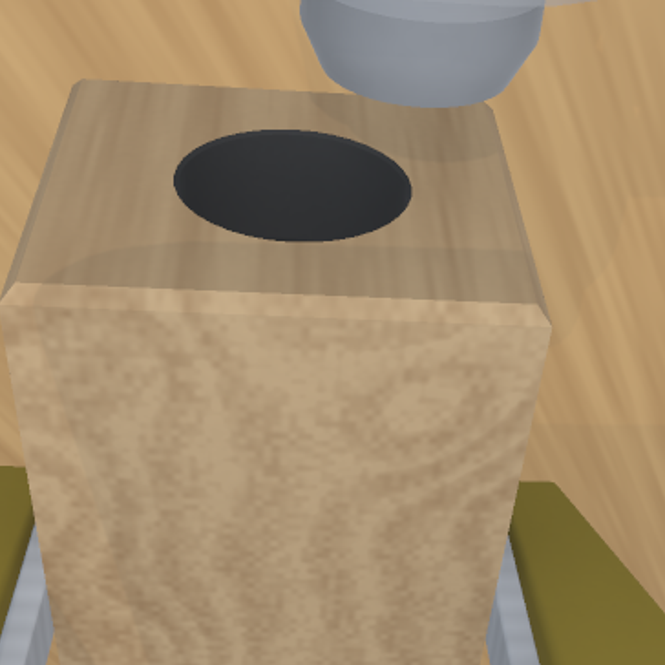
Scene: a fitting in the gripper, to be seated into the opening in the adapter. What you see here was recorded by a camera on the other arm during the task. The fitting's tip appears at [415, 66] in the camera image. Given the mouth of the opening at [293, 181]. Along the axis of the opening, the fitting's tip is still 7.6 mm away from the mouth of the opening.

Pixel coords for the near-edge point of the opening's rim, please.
[285, 239]

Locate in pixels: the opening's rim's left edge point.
[178, 172]

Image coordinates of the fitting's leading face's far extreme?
[414, 31]

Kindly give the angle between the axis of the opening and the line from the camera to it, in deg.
63.3°

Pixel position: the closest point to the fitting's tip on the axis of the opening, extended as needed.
[297, 73]

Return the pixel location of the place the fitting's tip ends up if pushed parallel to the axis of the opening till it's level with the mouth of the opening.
[404, 172]

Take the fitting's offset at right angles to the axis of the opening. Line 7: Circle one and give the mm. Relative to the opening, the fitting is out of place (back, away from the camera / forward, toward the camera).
Back, away from the camera, 2.7 mm

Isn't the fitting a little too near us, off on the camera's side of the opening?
No
